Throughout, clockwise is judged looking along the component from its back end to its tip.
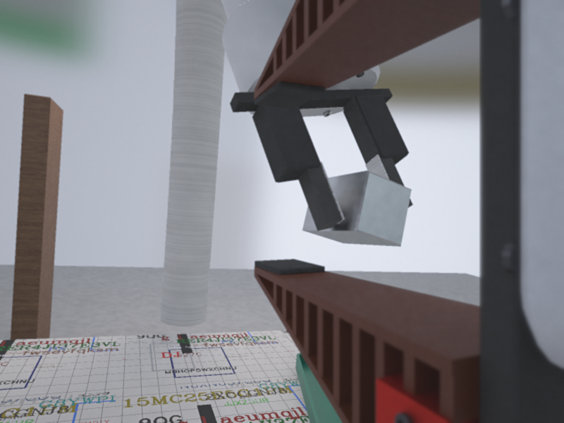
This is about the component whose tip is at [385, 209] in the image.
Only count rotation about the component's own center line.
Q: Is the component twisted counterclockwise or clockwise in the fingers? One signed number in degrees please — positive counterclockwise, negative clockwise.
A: 25
